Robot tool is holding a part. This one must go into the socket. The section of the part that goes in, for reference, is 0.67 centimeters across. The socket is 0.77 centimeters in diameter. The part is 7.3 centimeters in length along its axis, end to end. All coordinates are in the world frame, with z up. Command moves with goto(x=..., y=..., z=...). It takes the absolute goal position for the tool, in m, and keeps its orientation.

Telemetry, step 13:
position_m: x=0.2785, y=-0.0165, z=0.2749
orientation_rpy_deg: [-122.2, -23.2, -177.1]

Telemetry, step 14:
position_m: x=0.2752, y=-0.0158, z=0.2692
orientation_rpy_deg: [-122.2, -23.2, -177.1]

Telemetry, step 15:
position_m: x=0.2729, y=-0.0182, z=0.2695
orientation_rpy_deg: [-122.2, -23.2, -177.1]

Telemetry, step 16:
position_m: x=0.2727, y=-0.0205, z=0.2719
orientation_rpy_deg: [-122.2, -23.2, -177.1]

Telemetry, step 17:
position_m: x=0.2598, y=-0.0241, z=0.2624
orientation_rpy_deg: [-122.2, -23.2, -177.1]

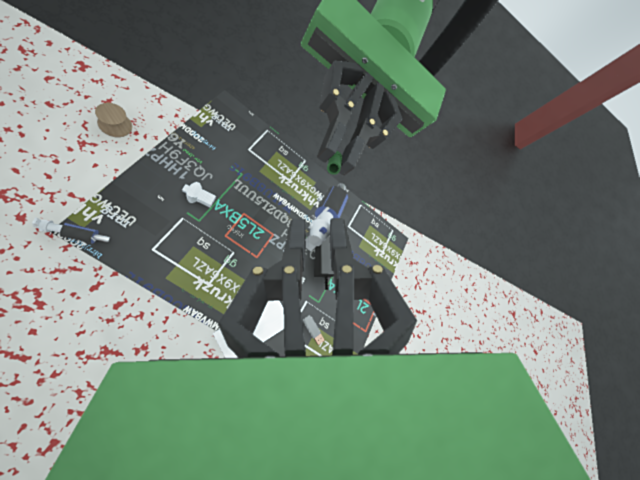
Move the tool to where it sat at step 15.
goto(x=0.2729, y=-0.0182, z=0.2695)
